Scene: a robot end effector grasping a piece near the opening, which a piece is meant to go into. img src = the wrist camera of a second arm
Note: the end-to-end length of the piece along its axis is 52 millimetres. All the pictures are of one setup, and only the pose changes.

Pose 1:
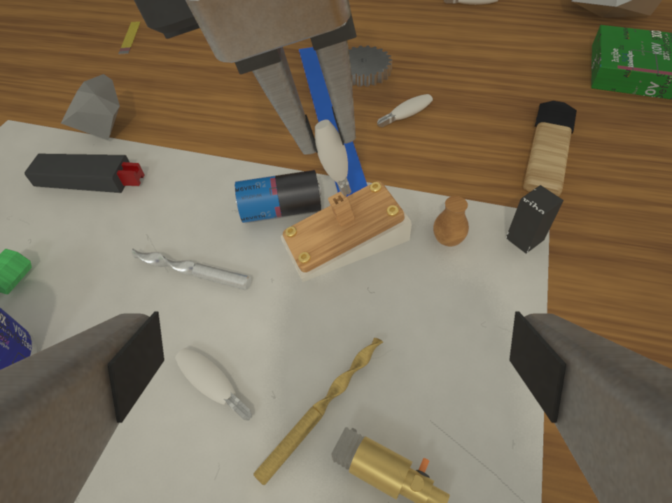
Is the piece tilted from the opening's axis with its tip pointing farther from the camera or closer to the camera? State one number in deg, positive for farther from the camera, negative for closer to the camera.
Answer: 0
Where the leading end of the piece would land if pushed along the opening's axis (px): [347, 196]

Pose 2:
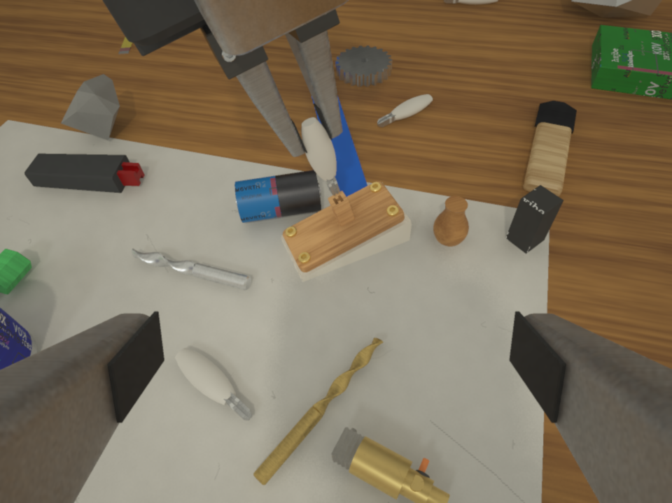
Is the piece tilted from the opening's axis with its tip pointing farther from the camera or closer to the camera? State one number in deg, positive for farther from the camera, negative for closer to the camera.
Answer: 0
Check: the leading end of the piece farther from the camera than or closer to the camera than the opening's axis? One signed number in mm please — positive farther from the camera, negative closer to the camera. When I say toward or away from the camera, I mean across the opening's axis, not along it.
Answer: 0.0
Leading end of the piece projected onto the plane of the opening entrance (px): [338, 199]

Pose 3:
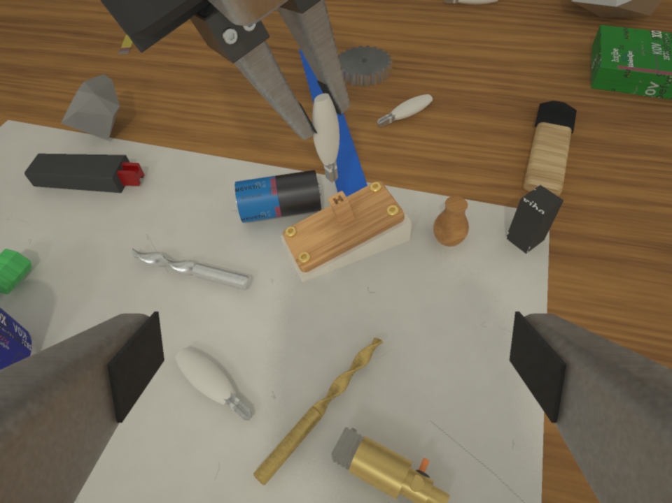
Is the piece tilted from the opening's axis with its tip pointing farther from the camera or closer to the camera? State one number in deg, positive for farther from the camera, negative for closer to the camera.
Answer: -1
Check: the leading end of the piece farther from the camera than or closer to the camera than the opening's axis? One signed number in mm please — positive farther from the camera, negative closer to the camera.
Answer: 1.3
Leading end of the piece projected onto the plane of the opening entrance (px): [338, 197]

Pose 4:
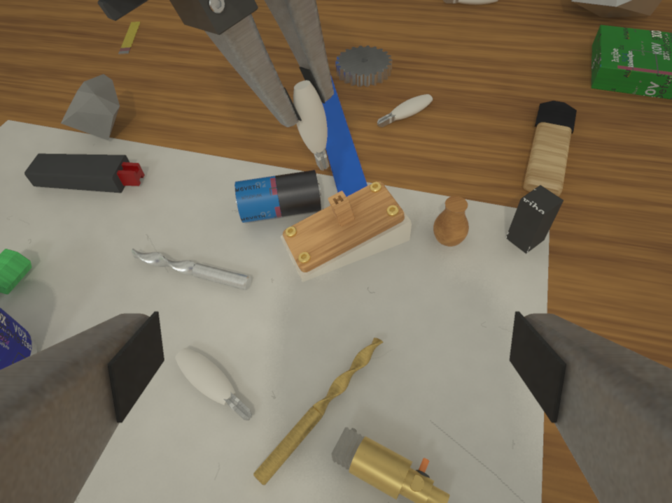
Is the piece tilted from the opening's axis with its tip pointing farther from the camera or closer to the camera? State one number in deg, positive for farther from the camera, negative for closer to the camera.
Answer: 2
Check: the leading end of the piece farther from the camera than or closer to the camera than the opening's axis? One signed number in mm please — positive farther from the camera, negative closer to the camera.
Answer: 0.9
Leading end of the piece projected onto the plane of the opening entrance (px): [335, 199]

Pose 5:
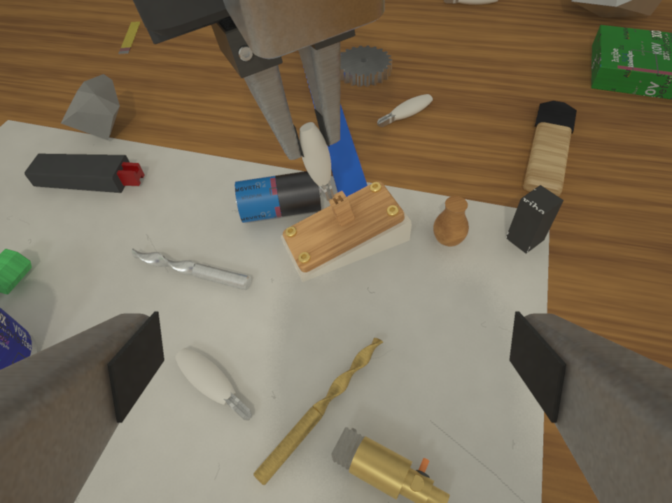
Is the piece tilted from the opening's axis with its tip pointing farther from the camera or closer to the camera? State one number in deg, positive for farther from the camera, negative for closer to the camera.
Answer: 0
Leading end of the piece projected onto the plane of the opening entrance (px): [330, 202]

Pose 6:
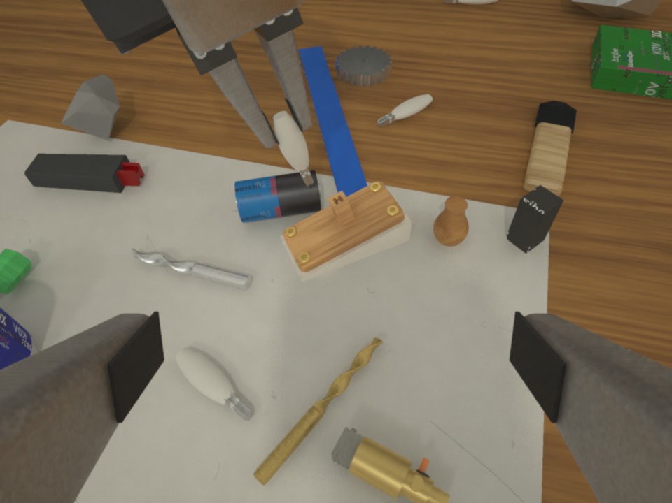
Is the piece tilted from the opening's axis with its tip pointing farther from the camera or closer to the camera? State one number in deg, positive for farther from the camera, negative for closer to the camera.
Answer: -1
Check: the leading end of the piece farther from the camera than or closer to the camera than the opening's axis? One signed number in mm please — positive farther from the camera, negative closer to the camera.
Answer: 19.1
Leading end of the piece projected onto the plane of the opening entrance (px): [309, 184]
